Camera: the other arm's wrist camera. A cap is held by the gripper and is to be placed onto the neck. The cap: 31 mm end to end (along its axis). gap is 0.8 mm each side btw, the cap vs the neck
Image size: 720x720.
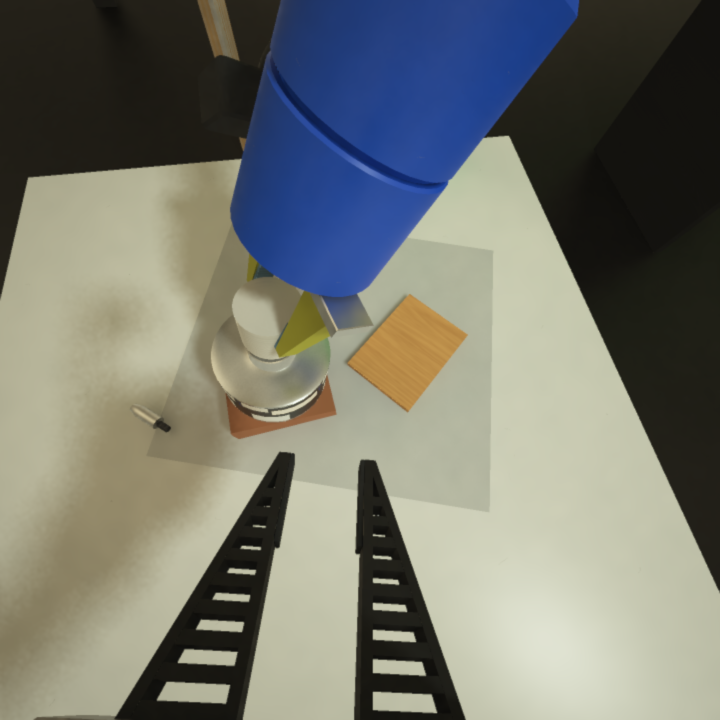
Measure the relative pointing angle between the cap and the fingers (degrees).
21°
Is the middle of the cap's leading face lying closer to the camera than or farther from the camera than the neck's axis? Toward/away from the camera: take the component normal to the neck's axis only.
Closer
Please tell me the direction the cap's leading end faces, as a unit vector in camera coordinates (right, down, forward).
[-0.17, 0.39, 0.90]
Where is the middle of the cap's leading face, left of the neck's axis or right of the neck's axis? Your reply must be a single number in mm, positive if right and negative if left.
2
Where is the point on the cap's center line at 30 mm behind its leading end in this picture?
[268, 306]
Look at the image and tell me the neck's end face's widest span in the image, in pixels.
50 px
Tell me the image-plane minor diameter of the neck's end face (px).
43 px
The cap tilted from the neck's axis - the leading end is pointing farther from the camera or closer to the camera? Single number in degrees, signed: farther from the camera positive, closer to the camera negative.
0
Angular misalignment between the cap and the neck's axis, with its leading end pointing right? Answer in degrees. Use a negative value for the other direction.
0
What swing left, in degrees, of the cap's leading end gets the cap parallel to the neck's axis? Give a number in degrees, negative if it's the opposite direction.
0
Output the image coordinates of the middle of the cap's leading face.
[272, 332]
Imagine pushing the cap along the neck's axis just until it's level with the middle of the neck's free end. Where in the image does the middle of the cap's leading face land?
[273, 341]
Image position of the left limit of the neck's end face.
[245, 343]
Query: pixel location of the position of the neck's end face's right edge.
[295, 336]
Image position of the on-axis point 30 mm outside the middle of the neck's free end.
[267, 317]
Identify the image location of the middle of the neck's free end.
[270, 340]
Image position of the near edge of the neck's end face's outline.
[274, 362]
